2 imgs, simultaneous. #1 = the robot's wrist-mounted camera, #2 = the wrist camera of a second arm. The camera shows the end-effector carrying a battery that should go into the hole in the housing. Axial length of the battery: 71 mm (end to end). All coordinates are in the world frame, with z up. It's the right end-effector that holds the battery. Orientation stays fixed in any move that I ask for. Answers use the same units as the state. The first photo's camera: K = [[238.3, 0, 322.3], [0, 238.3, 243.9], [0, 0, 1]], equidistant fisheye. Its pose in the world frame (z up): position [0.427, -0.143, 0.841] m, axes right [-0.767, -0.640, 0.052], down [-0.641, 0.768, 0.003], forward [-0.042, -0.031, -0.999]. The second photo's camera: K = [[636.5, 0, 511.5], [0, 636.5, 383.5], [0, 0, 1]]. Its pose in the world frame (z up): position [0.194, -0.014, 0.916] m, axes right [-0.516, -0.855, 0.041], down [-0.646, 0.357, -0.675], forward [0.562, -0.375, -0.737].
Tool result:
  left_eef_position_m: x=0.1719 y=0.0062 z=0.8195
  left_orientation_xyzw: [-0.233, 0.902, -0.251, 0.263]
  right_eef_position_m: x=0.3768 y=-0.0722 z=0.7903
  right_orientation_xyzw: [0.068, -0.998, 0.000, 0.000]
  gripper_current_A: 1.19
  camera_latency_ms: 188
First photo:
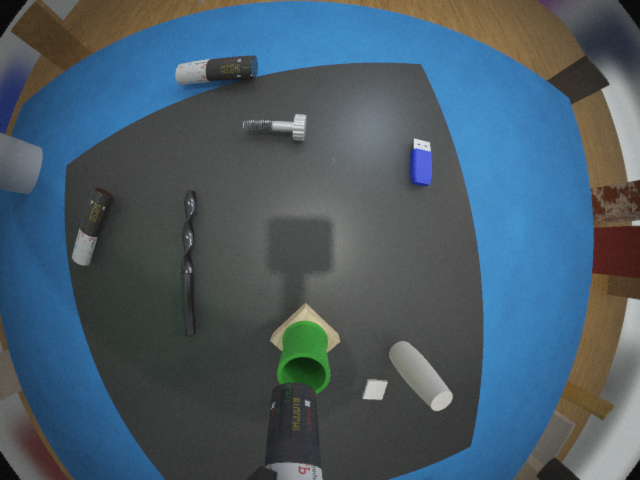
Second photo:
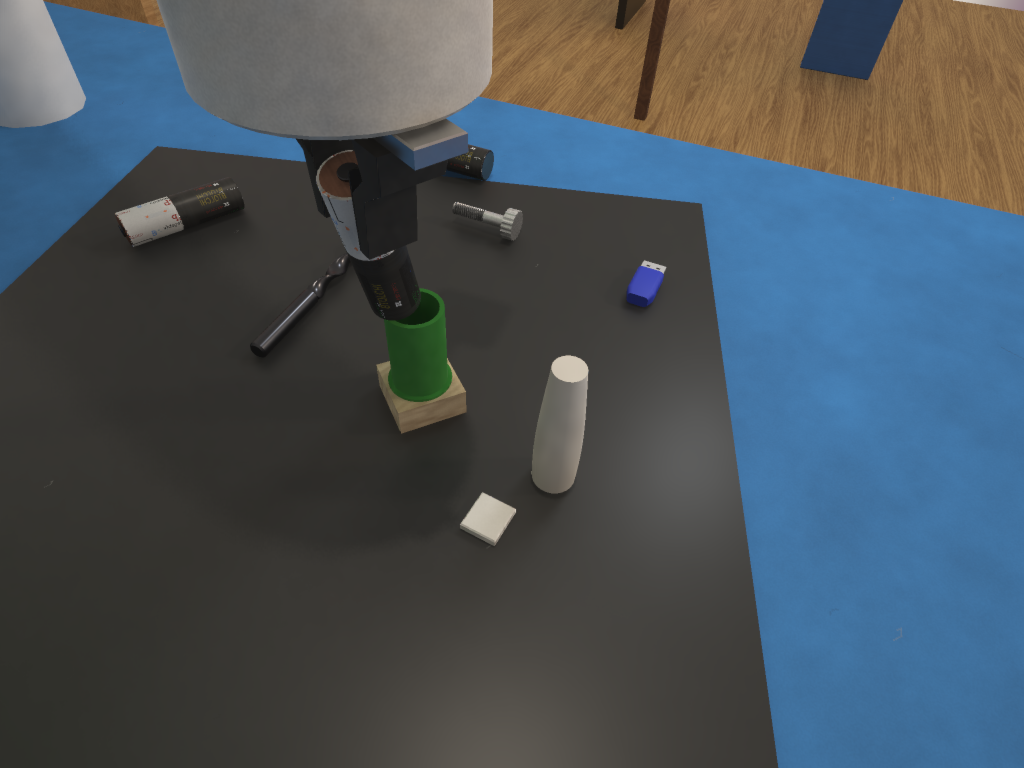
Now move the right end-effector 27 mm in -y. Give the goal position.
x=0.3768 y=-0.0992 z=0.7903
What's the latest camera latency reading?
188 ms
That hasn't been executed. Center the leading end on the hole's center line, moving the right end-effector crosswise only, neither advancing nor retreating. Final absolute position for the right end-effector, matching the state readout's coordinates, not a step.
x=0.3774 y=-0.0799 z=0.7903
